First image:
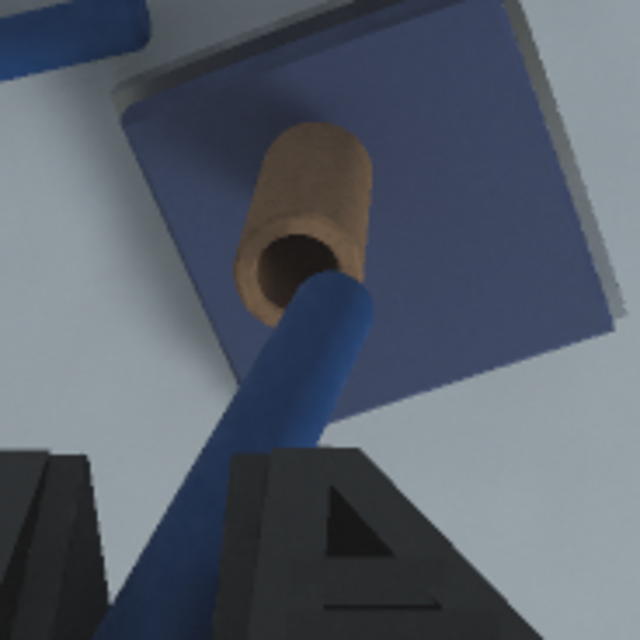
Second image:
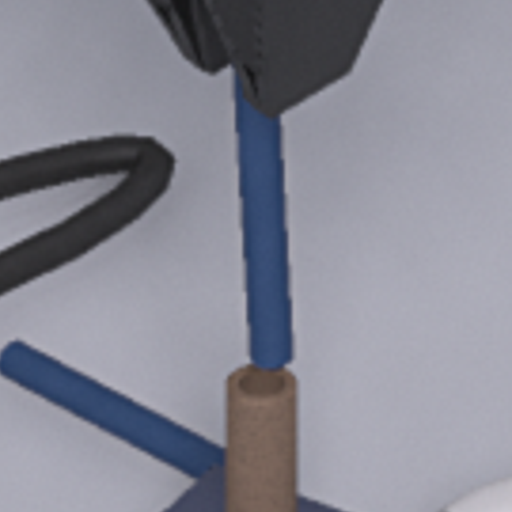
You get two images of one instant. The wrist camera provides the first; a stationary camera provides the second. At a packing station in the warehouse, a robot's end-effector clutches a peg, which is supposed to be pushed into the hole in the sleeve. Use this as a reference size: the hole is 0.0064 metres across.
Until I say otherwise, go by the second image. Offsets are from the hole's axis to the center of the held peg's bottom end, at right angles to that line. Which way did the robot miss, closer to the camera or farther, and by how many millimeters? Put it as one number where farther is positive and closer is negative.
-3 mm
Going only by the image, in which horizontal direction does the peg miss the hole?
Rightward
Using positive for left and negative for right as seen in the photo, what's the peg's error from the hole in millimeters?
-1 mm
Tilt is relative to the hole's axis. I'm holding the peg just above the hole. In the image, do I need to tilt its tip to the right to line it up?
No
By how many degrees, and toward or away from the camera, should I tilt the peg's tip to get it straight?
7 degrees, away from the camera.
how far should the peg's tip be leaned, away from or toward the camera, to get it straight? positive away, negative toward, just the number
+7°
